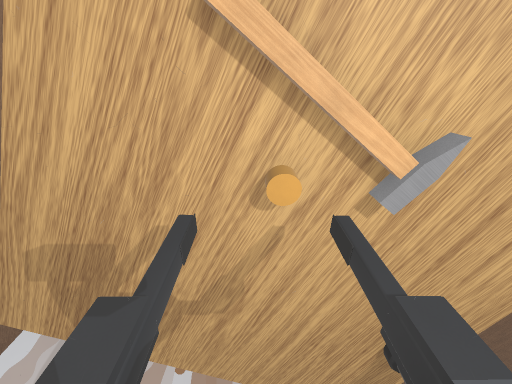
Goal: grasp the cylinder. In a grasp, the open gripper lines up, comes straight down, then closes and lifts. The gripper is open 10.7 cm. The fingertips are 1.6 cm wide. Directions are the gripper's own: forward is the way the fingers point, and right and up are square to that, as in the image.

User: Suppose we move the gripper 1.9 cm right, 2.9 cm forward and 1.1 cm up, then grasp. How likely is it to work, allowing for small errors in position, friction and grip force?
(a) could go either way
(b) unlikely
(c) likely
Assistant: b
